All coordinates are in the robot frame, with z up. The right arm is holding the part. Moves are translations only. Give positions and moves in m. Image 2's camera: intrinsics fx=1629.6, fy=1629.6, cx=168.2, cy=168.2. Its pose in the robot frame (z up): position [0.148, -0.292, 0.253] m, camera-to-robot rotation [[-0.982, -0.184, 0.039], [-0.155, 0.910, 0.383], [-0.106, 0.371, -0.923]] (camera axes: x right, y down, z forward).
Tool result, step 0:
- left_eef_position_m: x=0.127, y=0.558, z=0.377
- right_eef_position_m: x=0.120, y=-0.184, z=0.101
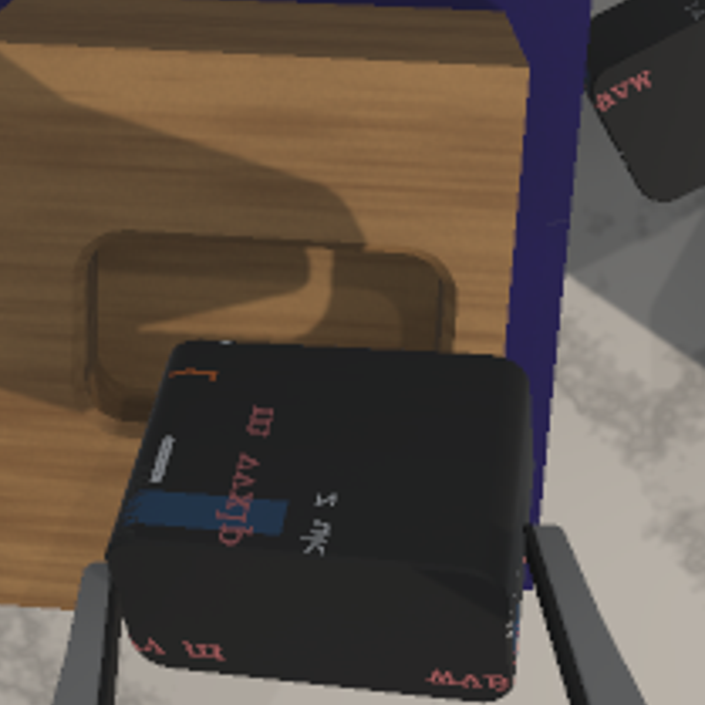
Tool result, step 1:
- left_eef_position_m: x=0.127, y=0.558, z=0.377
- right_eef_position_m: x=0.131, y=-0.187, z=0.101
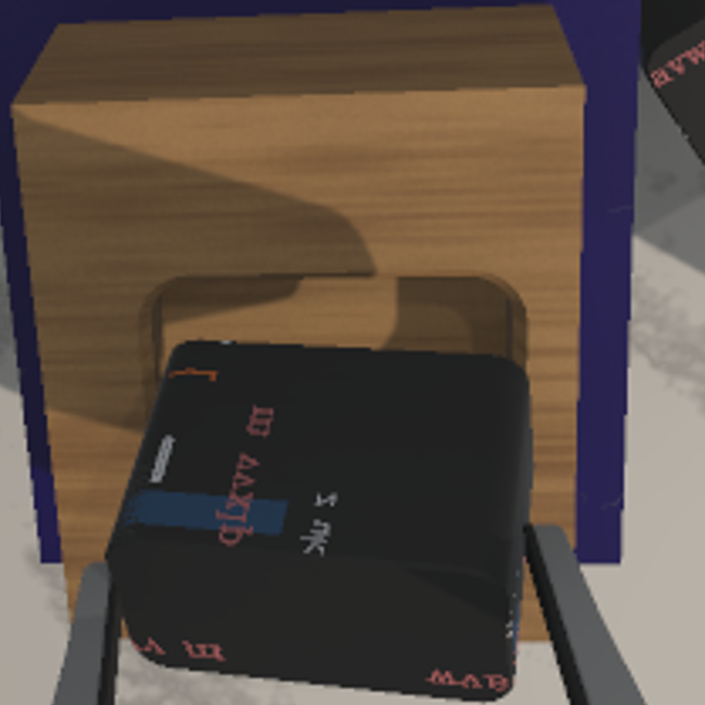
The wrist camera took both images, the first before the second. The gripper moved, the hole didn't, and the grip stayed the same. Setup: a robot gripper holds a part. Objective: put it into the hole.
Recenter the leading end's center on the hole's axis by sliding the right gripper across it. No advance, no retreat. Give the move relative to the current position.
x=0.002, y=0.000, z=0.000
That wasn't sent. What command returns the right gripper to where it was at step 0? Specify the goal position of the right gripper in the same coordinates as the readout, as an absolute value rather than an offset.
x=0.120, y=-0.184, z=0.101
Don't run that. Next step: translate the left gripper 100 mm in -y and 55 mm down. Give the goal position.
x=0.127, y=0.458, z=0.322
